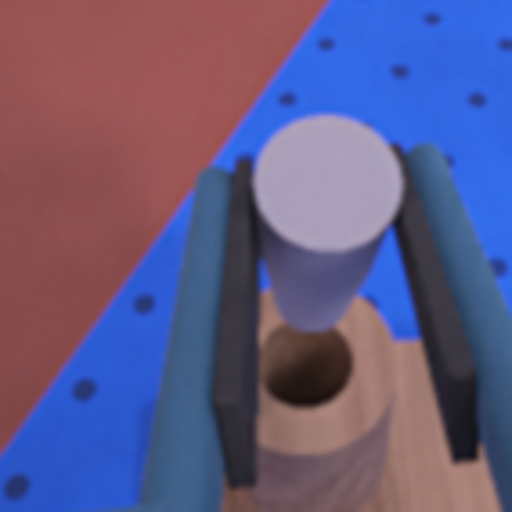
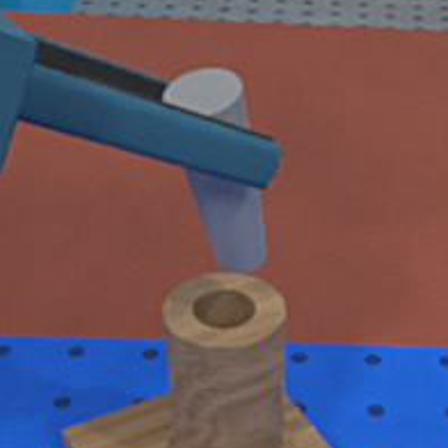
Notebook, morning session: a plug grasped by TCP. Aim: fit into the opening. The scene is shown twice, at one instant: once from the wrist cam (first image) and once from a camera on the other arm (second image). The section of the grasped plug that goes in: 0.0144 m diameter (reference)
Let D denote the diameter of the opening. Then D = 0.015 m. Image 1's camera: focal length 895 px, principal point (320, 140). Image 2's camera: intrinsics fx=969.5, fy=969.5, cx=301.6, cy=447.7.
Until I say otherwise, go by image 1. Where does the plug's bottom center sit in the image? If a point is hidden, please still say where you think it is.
(312, 294)

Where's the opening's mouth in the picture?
(305, 362)

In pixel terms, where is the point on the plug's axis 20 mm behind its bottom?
(318, 249)

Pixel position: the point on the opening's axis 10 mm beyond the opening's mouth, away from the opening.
(303, 334)

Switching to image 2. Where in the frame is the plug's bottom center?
(242, 256)

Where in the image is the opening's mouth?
(224, 308)

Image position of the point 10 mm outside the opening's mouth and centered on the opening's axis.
(222, 273)

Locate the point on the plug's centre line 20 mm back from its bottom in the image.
(224, 184)

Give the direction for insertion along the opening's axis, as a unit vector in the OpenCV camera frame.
[-0.02, 0.70, 0.71]

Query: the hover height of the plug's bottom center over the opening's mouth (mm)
14.3 mm

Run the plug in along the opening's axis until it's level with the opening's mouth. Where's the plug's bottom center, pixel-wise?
(243, 307)

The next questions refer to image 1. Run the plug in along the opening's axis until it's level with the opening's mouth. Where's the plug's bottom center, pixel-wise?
(314, 336)

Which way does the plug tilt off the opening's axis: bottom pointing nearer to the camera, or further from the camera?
further

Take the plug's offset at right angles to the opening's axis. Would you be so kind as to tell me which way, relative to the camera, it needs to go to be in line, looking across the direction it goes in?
Toward the camera

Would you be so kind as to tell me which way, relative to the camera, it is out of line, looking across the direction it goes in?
Away from the camera

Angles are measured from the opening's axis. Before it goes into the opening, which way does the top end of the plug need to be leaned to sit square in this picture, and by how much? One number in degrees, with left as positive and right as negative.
3°

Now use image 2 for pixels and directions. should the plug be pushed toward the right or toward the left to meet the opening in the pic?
toward the left

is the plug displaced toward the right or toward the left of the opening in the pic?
toward the right

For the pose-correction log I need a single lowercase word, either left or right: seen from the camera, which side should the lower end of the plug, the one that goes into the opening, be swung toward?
left

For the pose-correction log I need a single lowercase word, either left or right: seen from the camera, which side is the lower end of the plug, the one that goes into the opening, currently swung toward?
right
